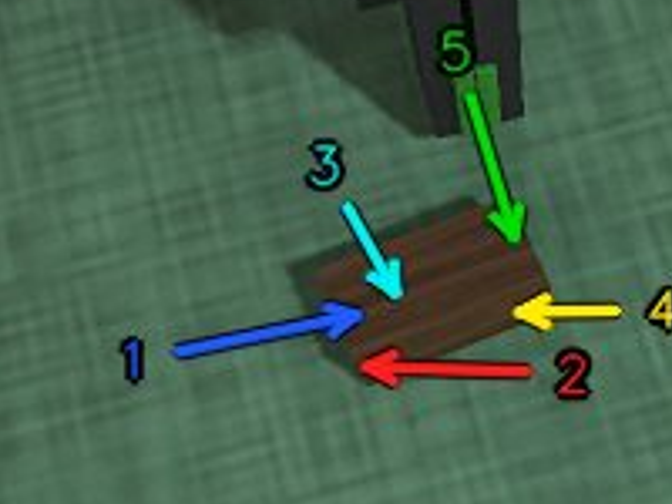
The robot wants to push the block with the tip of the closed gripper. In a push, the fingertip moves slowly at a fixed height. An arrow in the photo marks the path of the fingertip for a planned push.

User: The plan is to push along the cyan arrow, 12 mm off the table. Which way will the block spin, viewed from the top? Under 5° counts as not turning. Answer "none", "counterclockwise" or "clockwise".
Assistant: counterclockwise
